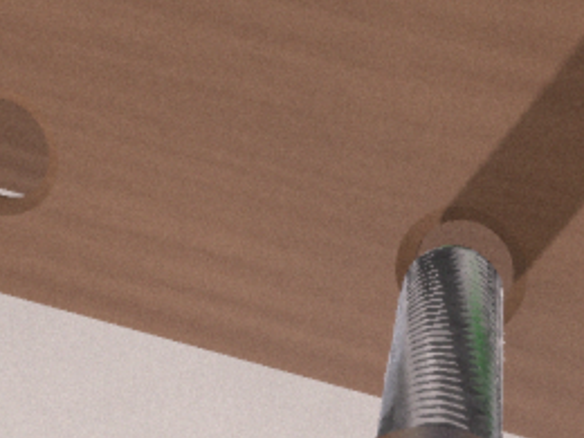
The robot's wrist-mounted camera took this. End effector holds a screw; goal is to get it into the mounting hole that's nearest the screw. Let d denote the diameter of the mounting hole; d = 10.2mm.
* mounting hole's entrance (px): [460, 273]
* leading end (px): [452, 291]
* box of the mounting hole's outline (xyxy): [410, 222, 511, 323]
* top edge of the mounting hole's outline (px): [460, 222]
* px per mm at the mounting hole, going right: 9.9
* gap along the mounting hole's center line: 3 mm
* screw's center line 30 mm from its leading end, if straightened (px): [363, 384]
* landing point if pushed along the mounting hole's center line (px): [460, 282]
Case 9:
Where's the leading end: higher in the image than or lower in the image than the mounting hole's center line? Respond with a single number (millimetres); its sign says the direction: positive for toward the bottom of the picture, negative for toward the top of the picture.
1
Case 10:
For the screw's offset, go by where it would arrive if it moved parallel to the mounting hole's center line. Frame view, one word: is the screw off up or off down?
down
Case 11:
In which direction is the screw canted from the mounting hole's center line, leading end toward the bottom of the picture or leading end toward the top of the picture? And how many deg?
up, 5°
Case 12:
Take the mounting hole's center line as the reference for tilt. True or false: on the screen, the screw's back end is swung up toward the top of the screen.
False
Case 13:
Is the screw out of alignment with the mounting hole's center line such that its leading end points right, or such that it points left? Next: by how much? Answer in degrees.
left, 12°
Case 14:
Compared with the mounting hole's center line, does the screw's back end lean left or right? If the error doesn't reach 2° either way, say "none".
right
